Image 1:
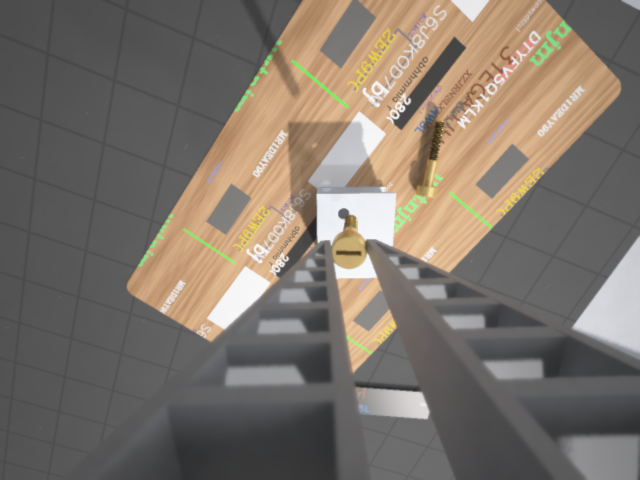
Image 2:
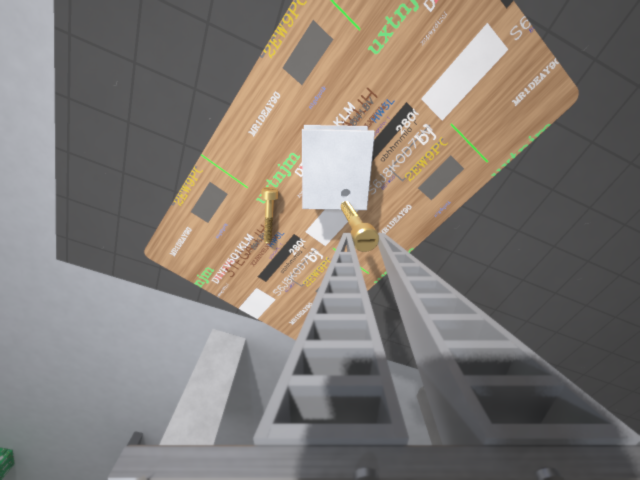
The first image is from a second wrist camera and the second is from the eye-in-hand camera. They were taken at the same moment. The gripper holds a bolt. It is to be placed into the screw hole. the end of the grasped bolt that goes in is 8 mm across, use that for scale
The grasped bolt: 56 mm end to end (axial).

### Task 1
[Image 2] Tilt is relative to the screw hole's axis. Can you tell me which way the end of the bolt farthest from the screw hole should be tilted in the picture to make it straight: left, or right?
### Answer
Left
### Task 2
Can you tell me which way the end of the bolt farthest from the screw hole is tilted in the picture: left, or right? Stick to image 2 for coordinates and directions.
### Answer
Right
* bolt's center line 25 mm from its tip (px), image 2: (353, 219)
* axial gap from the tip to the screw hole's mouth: 24.8 mm
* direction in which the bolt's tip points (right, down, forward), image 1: [0.13, -0.27, 0.95]
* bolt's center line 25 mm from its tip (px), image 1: (350, 232)
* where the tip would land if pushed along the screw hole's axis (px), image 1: (347, 212)
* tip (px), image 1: (351, 220)
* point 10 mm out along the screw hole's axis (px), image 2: (346, 197)
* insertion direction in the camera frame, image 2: [0.00, -0.44, 0.90]
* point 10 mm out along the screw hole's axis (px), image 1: (344, 217)
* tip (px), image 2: (345, 205)
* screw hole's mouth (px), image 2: (345, 193)
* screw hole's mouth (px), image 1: (343, 213)
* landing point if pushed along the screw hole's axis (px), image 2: (342, 194)
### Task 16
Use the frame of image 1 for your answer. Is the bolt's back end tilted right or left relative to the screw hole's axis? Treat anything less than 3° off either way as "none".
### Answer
left
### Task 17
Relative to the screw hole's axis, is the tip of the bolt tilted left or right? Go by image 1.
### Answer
right
